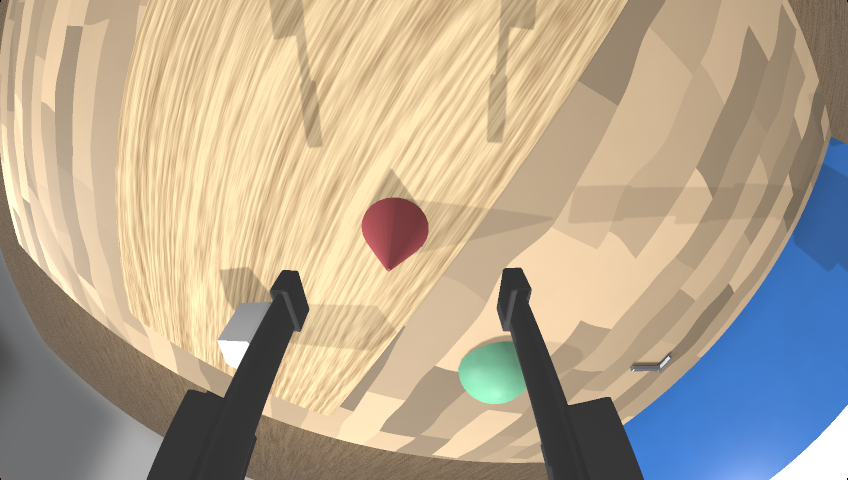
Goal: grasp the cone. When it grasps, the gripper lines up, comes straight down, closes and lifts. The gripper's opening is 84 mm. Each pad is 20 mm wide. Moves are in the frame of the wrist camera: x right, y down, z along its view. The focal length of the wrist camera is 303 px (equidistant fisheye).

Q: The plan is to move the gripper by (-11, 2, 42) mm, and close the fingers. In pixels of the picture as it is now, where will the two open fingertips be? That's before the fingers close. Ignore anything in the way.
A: (315, 282) and (461, 281)

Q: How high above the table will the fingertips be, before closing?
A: 32 mm

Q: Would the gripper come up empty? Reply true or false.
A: true

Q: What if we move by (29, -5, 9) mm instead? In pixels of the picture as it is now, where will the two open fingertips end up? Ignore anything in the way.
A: (371, 278) and (552, 273)

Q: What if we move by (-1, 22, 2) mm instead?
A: (306, 336) and (493, 337)

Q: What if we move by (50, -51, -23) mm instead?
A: (419, 156) and (627, 166)

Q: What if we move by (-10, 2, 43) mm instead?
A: (316, 281) and (463, 280)

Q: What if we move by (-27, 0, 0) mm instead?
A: (253, 288) and (436, 290)

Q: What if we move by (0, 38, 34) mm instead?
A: (331, 346) and (481, 346)

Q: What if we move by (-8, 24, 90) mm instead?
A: (342, 302) and (457, 302)
